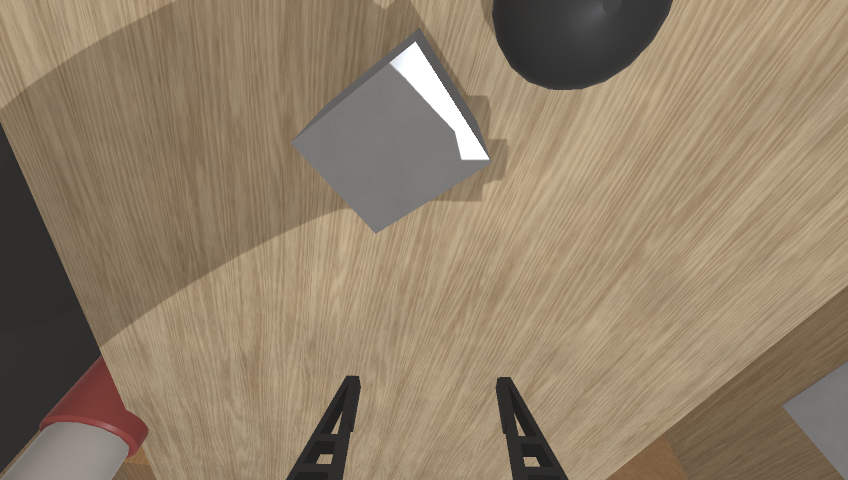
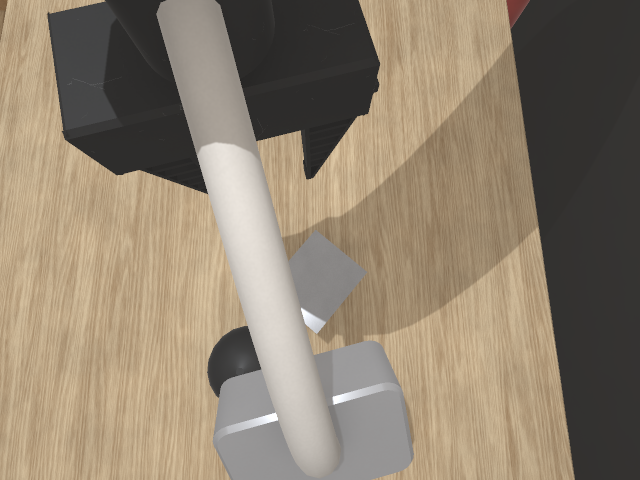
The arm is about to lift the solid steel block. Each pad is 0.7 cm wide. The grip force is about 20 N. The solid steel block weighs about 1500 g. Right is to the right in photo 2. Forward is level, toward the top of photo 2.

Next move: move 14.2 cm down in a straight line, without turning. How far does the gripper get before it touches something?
About 11.9 cm
